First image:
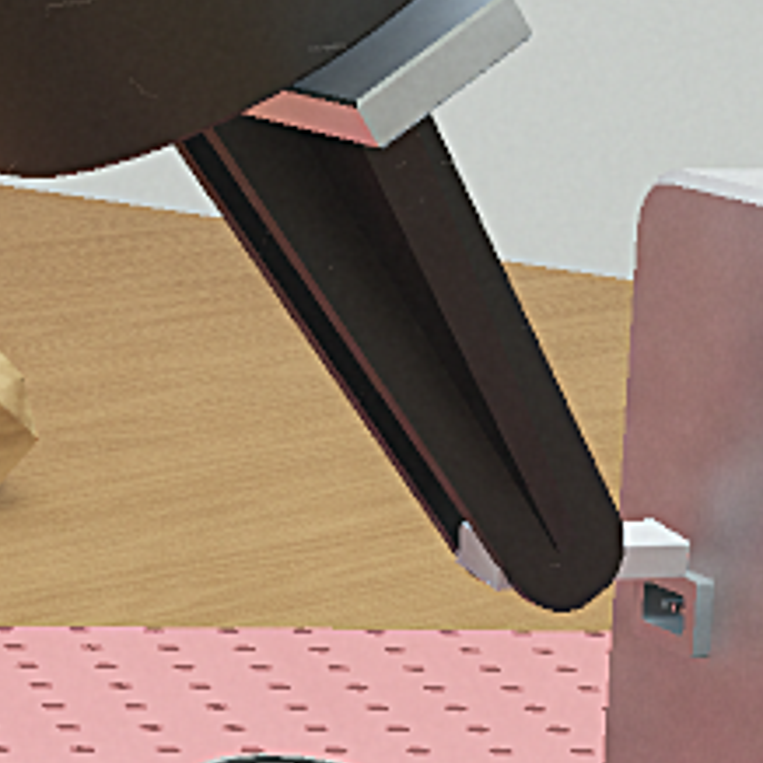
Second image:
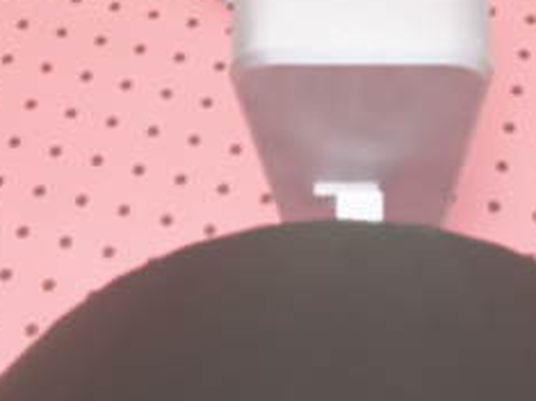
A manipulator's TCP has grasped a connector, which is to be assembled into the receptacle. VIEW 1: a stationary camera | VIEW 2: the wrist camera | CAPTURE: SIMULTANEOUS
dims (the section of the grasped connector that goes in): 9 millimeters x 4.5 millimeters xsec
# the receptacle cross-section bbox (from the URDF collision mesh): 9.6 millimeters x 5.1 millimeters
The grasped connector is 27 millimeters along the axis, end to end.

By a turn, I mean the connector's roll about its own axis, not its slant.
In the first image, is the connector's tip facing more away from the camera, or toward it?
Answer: Away
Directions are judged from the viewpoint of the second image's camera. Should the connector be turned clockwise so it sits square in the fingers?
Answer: No
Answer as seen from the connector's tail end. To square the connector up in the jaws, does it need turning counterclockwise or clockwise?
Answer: Counterclockwise
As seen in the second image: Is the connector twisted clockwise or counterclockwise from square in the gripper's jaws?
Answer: Clockwise
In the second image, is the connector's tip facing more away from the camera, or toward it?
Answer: Away
